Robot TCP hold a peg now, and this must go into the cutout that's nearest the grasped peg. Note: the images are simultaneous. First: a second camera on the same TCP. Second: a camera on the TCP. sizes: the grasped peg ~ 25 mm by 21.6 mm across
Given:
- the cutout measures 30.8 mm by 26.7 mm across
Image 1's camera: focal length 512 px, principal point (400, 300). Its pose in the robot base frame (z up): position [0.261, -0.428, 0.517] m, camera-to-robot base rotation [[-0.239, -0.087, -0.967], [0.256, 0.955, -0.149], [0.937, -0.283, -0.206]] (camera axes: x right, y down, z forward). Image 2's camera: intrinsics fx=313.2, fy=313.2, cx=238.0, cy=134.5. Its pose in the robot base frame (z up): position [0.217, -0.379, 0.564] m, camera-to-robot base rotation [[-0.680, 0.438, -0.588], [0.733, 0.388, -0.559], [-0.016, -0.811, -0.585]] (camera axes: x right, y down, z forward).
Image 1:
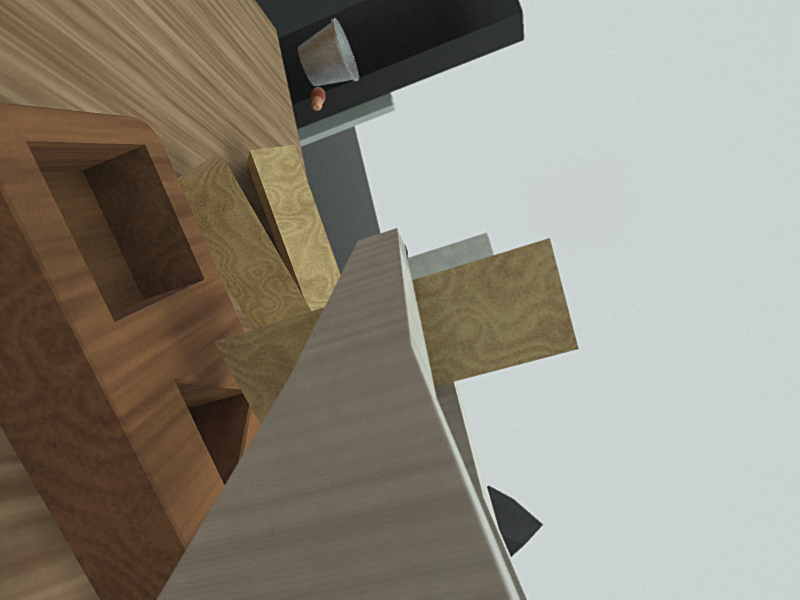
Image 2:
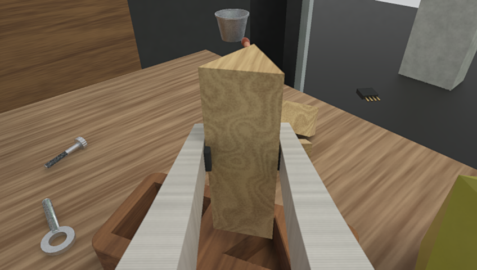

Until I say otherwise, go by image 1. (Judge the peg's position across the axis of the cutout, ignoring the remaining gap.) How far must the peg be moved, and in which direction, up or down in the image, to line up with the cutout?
10.1 mm down
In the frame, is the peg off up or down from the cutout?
up
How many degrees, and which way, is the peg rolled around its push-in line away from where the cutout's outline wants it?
8° counterclockwise.
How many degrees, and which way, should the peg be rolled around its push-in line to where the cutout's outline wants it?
8° clockwise.
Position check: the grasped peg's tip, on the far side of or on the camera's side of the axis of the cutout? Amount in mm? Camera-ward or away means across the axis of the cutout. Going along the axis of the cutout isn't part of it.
0.1 mm to the far side
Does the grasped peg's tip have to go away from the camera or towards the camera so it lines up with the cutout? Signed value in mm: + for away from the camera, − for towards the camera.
-0.1
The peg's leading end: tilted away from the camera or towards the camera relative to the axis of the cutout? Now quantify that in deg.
0°
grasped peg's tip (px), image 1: (251, 371)
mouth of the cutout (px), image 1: (224, 422)
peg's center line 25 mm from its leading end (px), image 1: (347, 343)
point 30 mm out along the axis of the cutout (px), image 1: (338, 392)
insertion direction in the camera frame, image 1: [-0.94, 0.28, 0.21]
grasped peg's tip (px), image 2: (245, 219)
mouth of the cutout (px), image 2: (263, 246)
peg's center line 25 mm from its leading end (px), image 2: (245, 177)
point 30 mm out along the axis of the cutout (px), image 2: (266, 199)
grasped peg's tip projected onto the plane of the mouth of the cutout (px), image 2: (245, 234)
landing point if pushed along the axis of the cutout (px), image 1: (214, 381)
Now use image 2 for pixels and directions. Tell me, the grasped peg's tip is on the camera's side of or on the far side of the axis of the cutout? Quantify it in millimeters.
6.0 mm to the far side
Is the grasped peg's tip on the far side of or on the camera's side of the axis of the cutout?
far side
